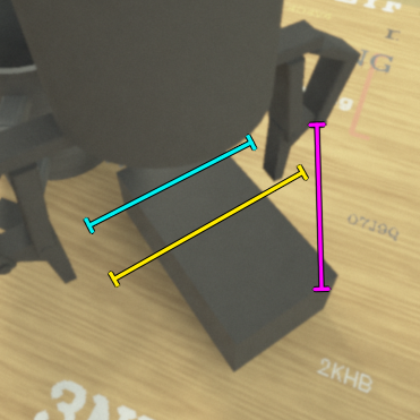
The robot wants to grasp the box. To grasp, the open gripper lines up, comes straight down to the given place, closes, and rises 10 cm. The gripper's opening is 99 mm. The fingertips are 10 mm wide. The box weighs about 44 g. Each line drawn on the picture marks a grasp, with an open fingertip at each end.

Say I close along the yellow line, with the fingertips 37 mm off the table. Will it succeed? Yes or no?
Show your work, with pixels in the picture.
Open fingertips: [113, 279] and [302, 172]
Way in: clear.
Between the pads: nothing. They close 2 mm short of it.
Answer: No
